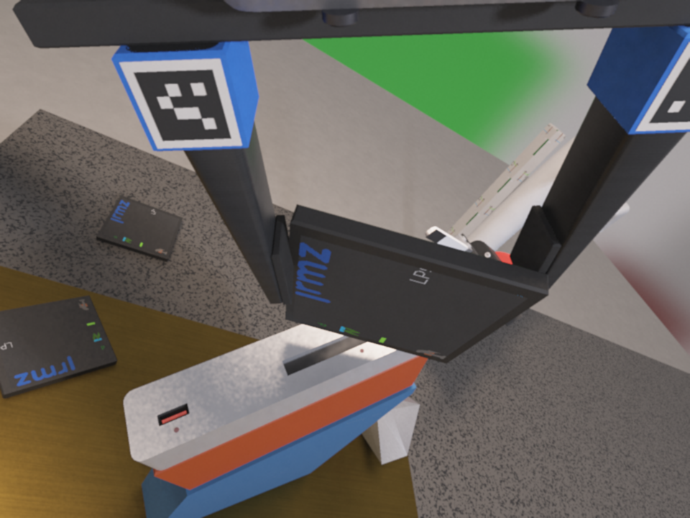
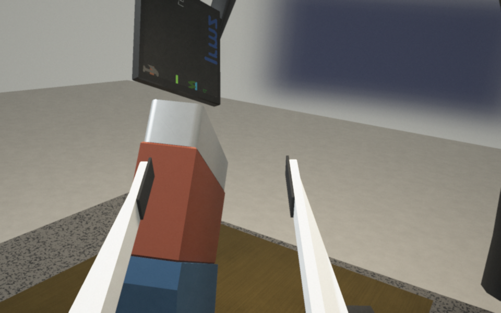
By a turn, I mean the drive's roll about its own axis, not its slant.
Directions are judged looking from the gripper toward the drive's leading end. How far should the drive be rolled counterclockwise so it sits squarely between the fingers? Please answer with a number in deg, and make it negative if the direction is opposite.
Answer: 15
